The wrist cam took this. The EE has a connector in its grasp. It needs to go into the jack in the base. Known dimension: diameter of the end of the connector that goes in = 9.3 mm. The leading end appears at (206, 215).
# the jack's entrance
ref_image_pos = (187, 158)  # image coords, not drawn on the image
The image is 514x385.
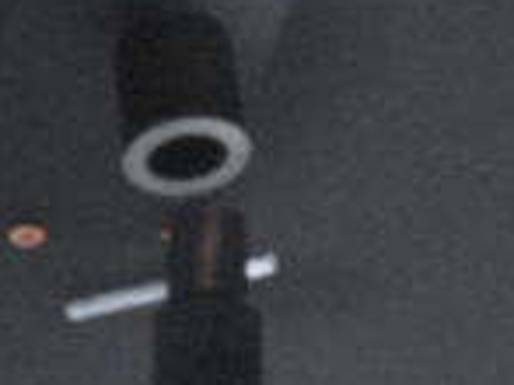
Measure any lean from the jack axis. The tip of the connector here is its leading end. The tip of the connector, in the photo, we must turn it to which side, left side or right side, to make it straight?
left
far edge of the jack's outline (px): (190, 181)
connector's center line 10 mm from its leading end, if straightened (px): (217, 292)
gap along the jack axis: 0.78 cm
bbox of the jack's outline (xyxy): [144, 132, 228, 182]
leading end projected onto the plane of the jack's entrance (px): (197, 156)

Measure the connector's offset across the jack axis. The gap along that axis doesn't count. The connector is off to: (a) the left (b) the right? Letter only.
b

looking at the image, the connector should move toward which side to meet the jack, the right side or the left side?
the left side
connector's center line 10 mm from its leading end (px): (206, 291)
